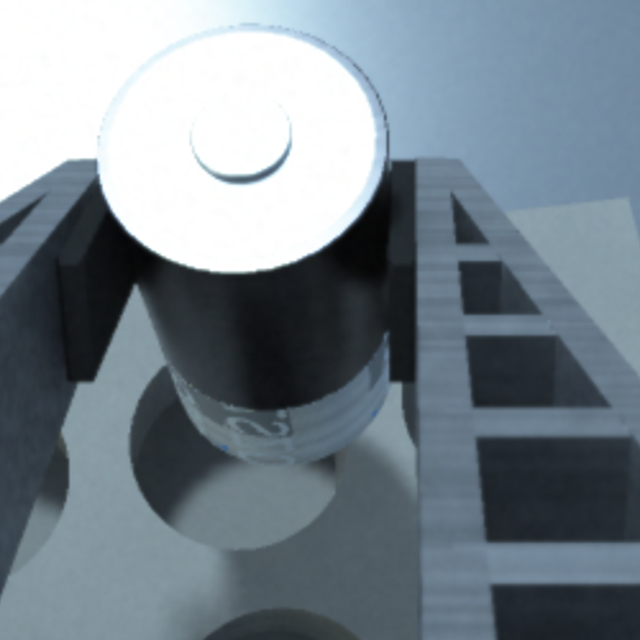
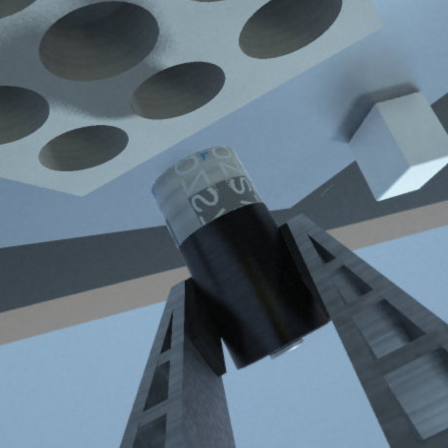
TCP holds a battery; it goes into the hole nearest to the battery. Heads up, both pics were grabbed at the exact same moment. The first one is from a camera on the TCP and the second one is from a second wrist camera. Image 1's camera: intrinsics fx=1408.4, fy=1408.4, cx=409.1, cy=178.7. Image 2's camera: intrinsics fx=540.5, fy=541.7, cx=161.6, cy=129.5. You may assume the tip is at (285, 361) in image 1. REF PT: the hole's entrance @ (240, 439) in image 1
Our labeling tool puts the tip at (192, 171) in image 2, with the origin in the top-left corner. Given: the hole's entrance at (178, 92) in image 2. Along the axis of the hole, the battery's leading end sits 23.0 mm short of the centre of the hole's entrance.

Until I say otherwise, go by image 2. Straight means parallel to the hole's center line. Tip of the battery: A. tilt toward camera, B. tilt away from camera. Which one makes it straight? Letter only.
B
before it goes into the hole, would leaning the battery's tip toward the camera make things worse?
yes
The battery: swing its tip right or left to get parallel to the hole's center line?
right
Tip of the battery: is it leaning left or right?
Left.
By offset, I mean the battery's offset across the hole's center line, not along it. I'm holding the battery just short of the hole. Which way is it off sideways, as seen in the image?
Left.
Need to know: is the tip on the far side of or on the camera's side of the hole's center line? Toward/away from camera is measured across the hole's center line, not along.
far side
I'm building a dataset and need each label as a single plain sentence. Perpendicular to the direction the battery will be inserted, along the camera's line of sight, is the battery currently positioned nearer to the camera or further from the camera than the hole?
It is positioned further from the camera.
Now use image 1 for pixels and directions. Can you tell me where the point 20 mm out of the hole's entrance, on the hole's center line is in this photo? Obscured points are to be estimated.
(244, 393)
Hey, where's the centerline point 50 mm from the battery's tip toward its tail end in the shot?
(242, 140)
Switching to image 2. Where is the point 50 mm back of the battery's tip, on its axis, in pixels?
(285, 346)
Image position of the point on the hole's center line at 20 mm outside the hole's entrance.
(199, 152)
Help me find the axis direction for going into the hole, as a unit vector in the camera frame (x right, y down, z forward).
[-0.28, -0.85, 0.45]
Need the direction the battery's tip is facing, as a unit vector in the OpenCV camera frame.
[-0.43, -0.81, 0.41]
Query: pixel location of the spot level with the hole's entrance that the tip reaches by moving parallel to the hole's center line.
(168, 103)
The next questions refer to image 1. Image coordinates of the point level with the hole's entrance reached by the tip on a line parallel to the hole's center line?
(275, 416)
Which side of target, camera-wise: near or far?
Far.
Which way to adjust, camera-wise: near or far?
Near.
